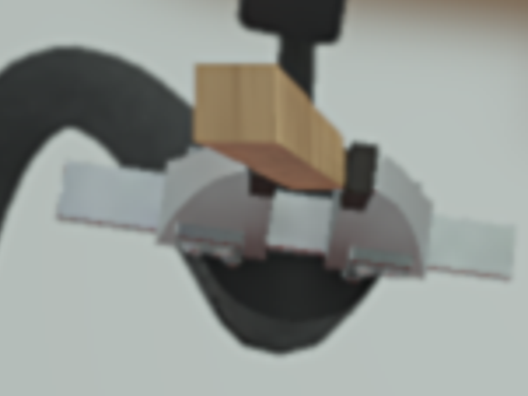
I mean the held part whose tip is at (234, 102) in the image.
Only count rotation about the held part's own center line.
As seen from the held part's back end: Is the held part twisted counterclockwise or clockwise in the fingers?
clockwise

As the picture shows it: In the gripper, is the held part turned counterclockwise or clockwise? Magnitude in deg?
counterclockwise, 8.8°

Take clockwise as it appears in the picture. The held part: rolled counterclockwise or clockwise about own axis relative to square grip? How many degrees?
counterclockwise, 8.8°
